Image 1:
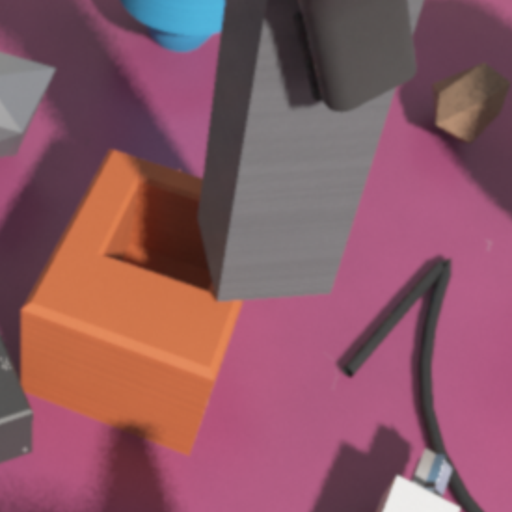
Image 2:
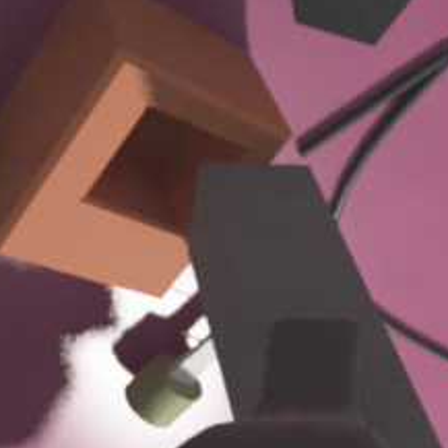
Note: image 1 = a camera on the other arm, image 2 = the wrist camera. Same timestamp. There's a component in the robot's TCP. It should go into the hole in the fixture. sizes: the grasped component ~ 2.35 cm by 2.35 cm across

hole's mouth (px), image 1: [172, 230]
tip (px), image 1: [261, 254]
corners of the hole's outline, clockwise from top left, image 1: [139, 178], [239, 210], [209, 288], [103, 251]
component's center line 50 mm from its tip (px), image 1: [301, 67]
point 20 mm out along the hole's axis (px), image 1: [185, 167]
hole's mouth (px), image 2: [168, 175]
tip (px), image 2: [247, 208]
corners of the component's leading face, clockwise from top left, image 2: [200, 161], [309, 164], [289, 249], [187, 251]
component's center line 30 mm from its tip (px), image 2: [281, 302]
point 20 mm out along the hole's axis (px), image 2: [191, 239]
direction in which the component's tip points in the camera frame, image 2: [-0.32, -0.67, 0.68]
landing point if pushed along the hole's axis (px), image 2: [245, 205]
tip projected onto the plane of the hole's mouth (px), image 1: [260, 257]

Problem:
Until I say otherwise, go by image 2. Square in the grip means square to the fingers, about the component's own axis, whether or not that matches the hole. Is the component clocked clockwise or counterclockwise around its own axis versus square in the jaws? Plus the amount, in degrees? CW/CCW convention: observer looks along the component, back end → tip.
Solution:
clockwise, 13°

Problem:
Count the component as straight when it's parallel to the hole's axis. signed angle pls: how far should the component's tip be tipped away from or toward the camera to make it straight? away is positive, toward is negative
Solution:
-3°

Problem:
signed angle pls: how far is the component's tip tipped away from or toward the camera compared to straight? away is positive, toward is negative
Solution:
+3°

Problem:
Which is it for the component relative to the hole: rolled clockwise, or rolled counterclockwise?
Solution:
counterclockwise

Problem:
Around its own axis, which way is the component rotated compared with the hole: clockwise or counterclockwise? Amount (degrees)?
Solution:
counterclockwise, 27°

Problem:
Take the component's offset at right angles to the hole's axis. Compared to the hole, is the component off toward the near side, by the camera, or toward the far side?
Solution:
Toward the far side, 15.1 mm.

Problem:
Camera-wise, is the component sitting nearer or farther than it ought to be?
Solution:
farther

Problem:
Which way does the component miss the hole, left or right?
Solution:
right

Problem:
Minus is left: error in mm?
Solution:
12.7 mm

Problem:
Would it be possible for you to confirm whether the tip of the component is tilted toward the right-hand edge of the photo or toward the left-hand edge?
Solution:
It is tilted toward the right-hand edge.

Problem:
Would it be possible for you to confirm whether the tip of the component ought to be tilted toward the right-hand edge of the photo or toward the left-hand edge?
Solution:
It ought to be tilted toward the left-hand edge.

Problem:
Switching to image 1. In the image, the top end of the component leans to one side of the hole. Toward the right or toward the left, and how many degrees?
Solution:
Toward the left, 4°

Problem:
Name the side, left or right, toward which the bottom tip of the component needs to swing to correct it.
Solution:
left
